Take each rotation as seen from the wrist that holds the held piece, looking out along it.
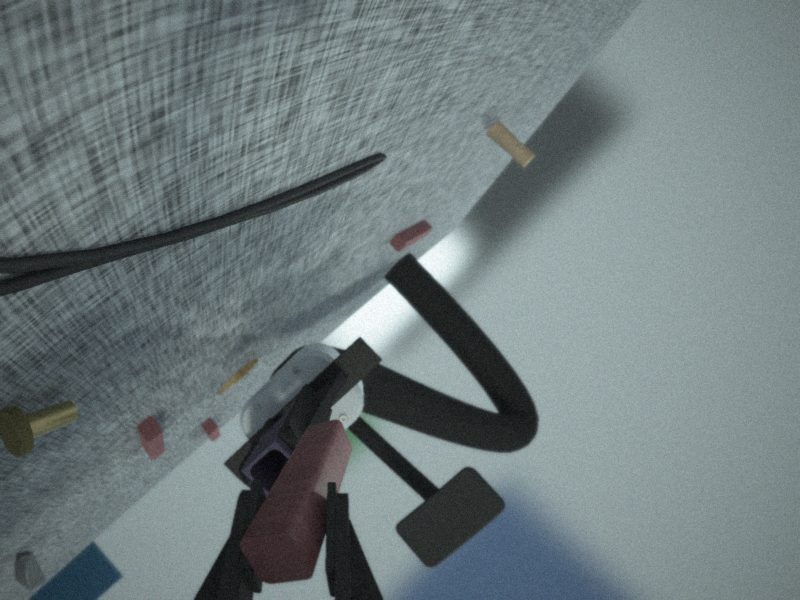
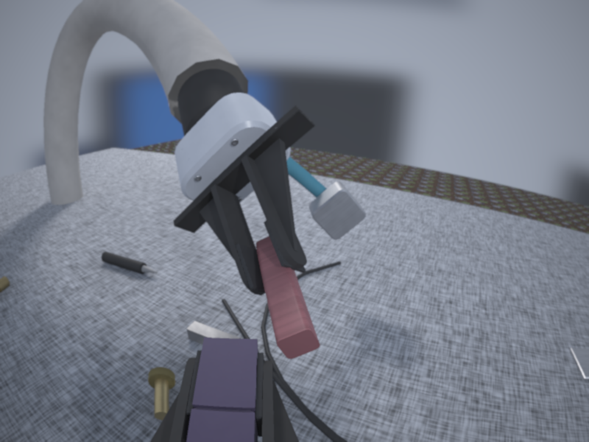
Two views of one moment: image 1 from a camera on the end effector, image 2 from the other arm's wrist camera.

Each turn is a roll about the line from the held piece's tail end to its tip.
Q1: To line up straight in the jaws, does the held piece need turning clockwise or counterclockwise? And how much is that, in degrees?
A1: Clockwise, 21°
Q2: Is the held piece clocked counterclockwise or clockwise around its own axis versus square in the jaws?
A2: Counterclockwise
